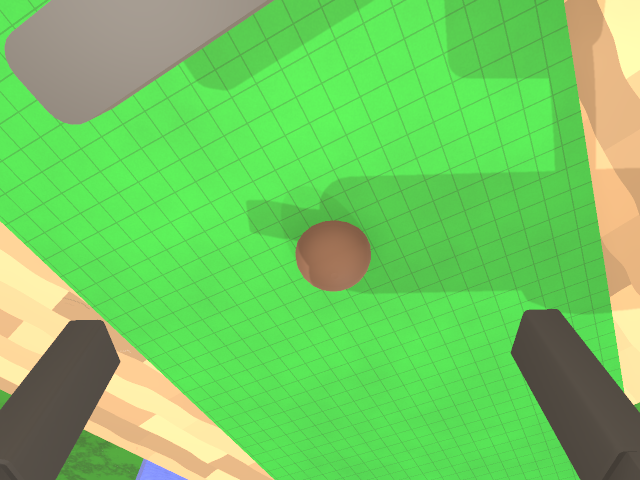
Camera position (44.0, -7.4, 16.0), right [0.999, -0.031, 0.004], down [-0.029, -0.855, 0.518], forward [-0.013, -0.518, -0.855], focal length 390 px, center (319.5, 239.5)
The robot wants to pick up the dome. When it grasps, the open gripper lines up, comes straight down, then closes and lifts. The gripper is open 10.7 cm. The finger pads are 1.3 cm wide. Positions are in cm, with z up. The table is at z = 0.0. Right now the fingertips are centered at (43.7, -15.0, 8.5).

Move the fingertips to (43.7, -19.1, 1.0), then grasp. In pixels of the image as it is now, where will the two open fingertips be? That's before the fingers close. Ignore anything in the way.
(208, 288) and (429, 283)

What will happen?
It slips out of the fingers as they lift.
